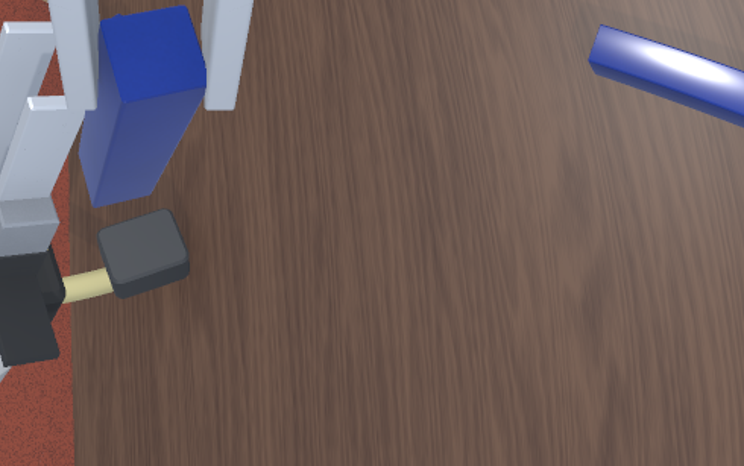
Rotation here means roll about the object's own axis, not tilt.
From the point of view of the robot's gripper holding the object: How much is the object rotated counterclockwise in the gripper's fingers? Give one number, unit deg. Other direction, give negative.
16
